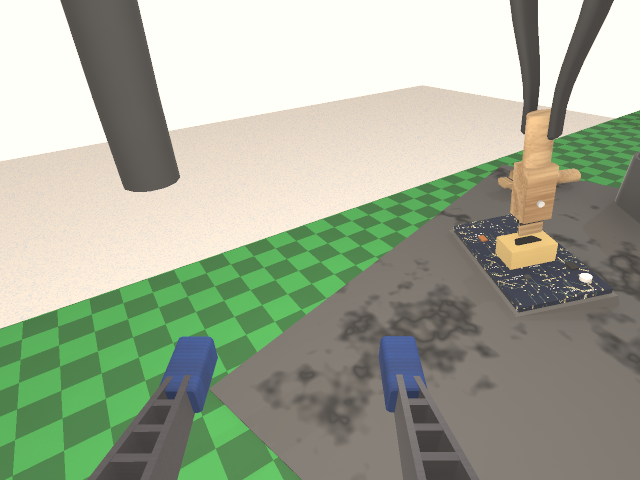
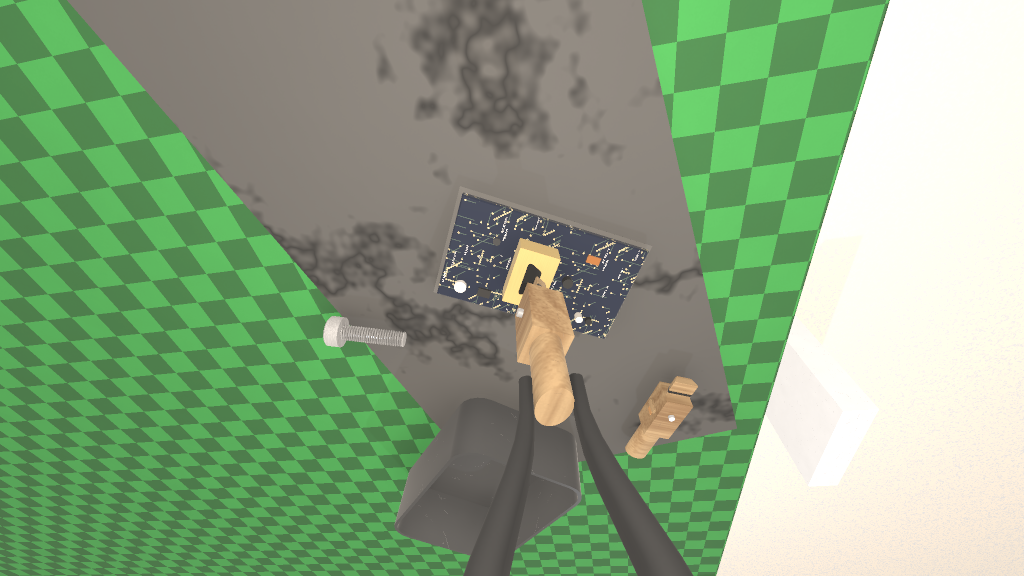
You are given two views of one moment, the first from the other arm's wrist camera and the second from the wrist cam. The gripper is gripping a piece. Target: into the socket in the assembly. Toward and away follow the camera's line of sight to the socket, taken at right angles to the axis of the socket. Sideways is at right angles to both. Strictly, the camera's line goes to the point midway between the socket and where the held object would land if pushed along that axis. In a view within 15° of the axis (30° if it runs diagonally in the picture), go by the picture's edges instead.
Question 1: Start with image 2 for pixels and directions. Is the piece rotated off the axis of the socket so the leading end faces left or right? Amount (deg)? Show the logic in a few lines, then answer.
Leading end at [536, 290]
50 mm back along its center line: [545, 349]
If it were straight, that would be at [542, 348]
The difference has a component of 2.9 px right
At about 2.49 px/mm, that's 2.9 / 2.49 = 1.2 mm
Its rear end leans asin(1.2 / 50) = 1° that way, so its leading end points left
=> 1° left
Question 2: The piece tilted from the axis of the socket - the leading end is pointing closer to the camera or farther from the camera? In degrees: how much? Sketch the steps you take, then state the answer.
If it were straight, the piece would be seen about 28° from end-on
It's seen about 28° from end-on
Its rear end leans 28 - 28 = 0°
=> 0°
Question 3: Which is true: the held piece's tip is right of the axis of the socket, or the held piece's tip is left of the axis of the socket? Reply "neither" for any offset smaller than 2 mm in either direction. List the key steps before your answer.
Leading end at [536, 290], socket at [530, 280]
Gap along the axis ≈ 3.4 mm
Pushed straight in, it lands at [536, 287]
Its miss has a component of 4.8 px right
Scale that way ≈ 1.92 px/mm
Offset = 4.8 / 1.92 = 2.5 mm
=> right
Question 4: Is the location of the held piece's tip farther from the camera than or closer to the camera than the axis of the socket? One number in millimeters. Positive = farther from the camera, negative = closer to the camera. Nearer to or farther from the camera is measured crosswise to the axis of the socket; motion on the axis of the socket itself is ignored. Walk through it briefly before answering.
Image 2: leading end at [536, 290], socket at [530, 280]
Image 1: leading end at [528, 232], socket at [526, 240]
Let g be the gap along the axis, d the offset away from image 2's camera, and s the offset to the right in image 2
s ≈ 2.5 mm
In image 2 it looks 5.4 mm out along the axis: 0.44 g + 0.9 d - 0.01 s = 5.4
In image 1 it looks 5.6 mm out along the axis: 0.84 g + 0.46 d + 0.3 s = 5.6
Solving: g = 3.4 mm, d = 4.4 mm
=> 4.4
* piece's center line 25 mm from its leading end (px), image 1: [531, 200]
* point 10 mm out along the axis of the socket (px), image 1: [528, 227]
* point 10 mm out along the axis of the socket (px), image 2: [531, 289]
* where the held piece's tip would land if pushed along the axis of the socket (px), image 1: [527, 236]
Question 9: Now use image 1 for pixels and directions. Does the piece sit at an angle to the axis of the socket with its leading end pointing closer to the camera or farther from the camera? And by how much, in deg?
1° closer
